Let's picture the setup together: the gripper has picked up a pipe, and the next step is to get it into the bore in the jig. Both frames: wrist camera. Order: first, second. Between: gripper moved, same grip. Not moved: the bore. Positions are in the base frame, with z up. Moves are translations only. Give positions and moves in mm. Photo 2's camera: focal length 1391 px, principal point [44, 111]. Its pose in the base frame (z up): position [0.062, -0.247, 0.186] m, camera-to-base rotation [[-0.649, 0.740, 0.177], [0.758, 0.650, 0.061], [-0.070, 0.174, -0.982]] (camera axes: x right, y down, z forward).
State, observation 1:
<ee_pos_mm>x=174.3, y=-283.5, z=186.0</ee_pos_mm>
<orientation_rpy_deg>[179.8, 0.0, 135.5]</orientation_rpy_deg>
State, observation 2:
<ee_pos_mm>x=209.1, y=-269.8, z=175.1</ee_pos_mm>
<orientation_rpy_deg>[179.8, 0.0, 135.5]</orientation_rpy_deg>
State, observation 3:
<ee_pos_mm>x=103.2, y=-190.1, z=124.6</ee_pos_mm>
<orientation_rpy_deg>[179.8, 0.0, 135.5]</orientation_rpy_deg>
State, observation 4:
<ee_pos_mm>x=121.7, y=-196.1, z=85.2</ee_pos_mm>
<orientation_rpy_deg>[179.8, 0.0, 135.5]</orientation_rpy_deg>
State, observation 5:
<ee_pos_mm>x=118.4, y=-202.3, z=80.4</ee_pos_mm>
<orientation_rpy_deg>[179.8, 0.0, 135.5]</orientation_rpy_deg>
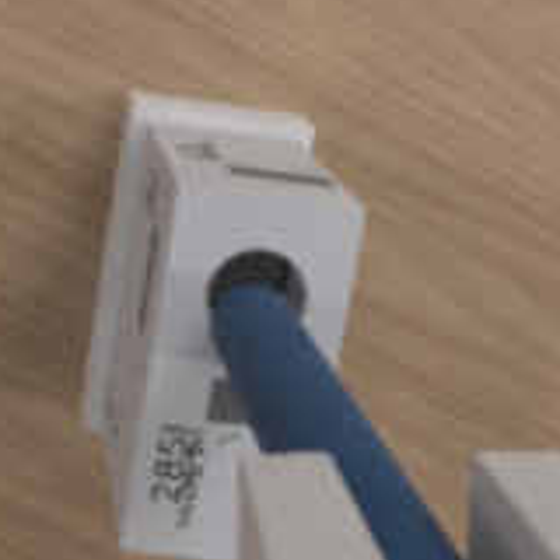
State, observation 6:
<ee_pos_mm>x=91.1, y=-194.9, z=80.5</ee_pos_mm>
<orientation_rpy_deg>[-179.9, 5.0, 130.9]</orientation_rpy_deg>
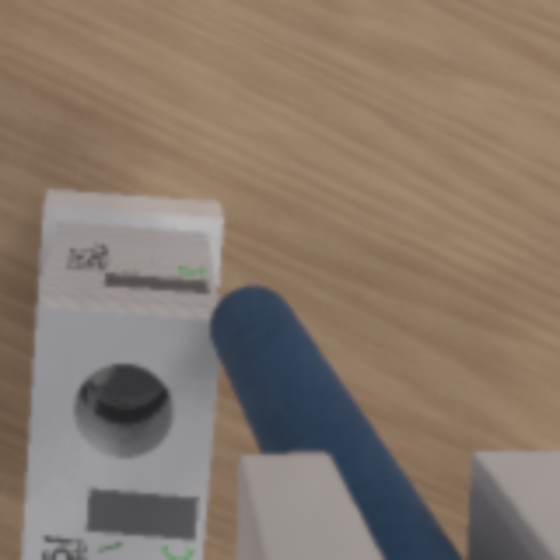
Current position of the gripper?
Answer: x=91.1, y=-194.9, z=80.5

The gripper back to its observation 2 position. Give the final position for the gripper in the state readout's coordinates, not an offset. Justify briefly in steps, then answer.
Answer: Now at x=91.1, y=-194.9, z=80.5
Move by x=118.0, y=-74.9, z=94.6
x: 91.1 + 118.0 = 209.1
y: -194.9 - 74.9 = -269.8
z: 80.5 + 94.6 = 175.1
Final answer: x=209.1, y=-269.8, z=175.1
